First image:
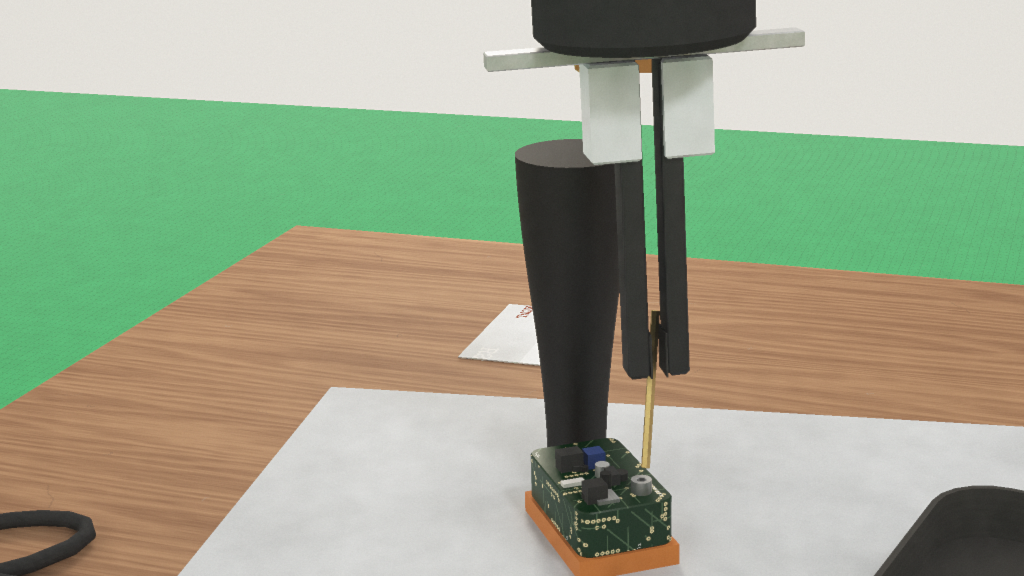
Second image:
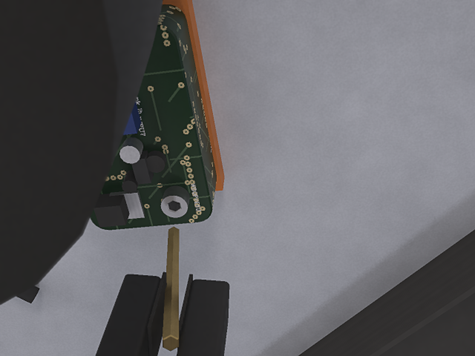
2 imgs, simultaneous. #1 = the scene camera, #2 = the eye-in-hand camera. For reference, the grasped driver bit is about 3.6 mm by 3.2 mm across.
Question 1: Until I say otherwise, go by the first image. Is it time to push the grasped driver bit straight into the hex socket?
Not yet. Tilt the grasped driver bit's tail end 3.6° left and 18.5° closer to the camera, pivoting on its tip. Twist it 10.3° counterclockwise, as seen from its tail end. Move the grasped driver bit 0.2 cm left and 0.4 cm farther from the camera. Then slide it straight in.
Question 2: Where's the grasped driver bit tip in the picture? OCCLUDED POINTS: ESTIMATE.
(645, 467)
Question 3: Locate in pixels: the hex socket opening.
(641, 479)
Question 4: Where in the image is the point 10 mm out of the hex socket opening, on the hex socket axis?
(641, 456)
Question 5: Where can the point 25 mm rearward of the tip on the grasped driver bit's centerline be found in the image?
(649, 404)
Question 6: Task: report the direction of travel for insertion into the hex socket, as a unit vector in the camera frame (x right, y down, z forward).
[0.03, 0.95, 0.32]
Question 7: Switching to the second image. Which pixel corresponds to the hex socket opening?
(174, 206)
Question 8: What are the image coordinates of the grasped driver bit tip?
(173, 232)
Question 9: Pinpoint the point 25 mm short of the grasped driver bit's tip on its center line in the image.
(172, 266)
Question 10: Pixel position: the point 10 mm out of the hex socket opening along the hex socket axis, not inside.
(169, 226)
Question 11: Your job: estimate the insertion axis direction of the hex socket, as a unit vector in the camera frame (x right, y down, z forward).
[0.05, -0.53, 0.84]
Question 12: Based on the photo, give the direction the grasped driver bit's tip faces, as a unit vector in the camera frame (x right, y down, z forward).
[-0.09, -0.26, 0.96]
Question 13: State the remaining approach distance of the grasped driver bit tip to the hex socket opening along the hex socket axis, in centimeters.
0.7 cm
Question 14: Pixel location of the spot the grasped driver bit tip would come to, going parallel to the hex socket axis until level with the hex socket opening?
(176, 218)
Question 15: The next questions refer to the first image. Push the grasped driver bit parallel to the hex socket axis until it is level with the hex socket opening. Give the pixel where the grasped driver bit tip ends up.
(645, 483)
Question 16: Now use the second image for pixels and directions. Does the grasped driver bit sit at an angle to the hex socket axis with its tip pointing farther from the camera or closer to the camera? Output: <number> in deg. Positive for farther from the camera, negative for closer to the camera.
+18.4
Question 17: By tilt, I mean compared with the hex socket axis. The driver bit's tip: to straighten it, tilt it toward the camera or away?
Toward, by 18.4°.
